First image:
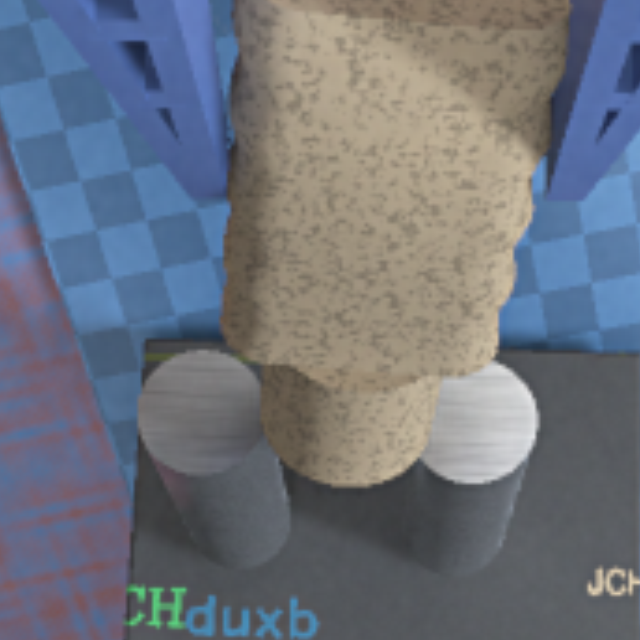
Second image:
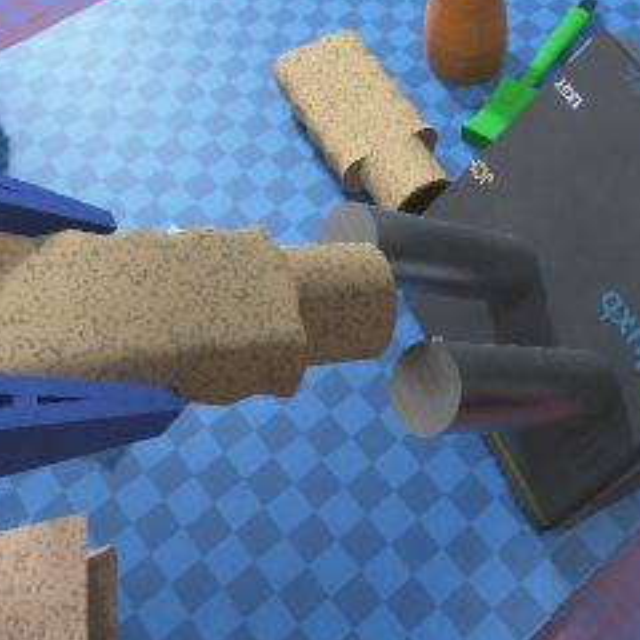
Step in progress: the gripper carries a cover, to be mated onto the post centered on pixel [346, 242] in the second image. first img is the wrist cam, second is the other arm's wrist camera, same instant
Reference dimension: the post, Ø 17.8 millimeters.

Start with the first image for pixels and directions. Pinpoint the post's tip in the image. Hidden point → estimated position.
[472, 420]
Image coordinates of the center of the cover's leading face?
[345, 415]
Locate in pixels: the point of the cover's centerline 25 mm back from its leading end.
[363, 294]
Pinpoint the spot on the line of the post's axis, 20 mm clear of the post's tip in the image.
[480, 373]
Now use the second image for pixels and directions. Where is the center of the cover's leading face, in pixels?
[368, 299]
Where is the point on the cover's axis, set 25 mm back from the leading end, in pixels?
[250, 309]
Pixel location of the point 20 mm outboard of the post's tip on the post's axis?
[276, 231]
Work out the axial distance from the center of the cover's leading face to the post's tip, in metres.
0.0048
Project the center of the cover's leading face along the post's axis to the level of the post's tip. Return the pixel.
[384, 301]
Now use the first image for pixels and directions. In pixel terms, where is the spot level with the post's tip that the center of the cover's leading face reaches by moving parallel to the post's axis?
[346, 426]
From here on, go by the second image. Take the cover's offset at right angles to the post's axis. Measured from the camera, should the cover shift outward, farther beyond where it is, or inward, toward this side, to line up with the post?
Outward
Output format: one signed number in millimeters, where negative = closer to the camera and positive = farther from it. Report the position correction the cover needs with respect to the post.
13.1
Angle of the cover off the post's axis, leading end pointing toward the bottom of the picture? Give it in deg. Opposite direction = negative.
-10
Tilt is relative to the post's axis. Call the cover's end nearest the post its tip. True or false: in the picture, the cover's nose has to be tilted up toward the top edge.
False
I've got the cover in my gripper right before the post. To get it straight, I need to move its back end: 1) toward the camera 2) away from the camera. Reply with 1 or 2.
1
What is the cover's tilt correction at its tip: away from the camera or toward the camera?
The tip needs 18° away from the camera.
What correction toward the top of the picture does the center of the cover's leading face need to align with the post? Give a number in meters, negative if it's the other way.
0.0111
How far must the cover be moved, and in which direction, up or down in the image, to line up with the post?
11.1 mm up
